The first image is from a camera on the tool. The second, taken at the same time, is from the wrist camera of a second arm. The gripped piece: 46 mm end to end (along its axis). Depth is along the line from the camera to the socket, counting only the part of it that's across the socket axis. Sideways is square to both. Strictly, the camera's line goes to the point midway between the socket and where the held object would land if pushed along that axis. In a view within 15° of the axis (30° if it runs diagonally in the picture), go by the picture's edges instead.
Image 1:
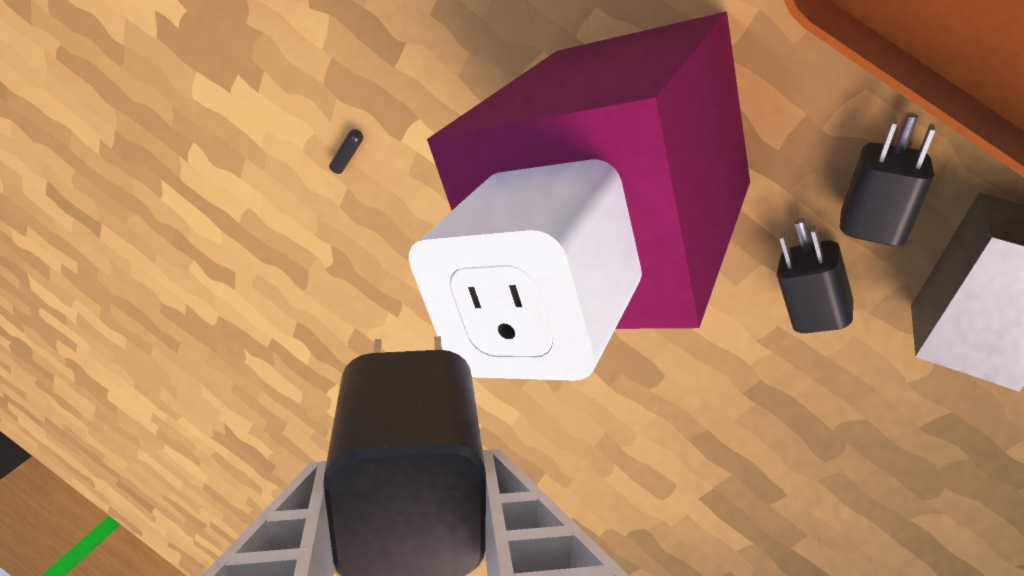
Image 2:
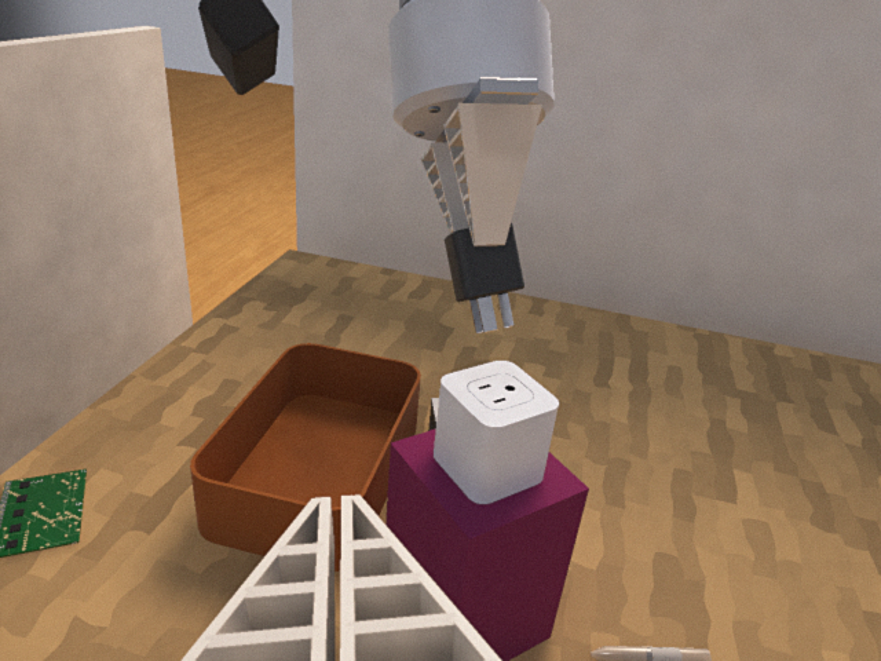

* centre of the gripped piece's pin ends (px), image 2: (497, 329)
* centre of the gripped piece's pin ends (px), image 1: (409, 369)
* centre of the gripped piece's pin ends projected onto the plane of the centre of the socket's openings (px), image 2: (487, 397)
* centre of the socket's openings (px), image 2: (500, 391)
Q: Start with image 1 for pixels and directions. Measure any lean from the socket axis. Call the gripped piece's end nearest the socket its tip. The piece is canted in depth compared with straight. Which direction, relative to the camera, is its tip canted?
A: Away from the camera
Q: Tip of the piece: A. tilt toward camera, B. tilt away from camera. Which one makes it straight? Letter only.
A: A
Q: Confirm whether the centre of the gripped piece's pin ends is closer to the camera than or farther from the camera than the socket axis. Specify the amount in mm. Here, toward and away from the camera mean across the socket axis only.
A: closer, 5 mm
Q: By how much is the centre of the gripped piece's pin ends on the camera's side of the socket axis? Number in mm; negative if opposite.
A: 5
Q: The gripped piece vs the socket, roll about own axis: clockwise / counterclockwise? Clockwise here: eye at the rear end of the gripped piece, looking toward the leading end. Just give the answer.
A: clockwise
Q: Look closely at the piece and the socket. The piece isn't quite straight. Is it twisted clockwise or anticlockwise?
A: clockwise
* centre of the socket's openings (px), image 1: (500, 313)
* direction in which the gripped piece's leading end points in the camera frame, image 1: [-0.13, -0.42, 0.90]
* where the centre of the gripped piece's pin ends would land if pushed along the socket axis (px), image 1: (484, 283)
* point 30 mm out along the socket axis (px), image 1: (447, 381)
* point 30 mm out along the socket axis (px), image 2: (508, 338)
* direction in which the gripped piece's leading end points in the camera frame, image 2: [0.20, 0.98, 0.02]
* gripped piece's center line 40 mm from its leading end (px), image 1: (408, 495)
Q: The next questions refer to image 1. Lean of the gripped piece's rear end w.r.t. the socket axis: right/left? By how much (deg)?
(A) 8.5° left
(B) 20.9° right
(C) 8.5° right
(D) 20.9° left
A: B
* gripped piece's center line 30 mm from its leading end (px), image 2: (484, 265)
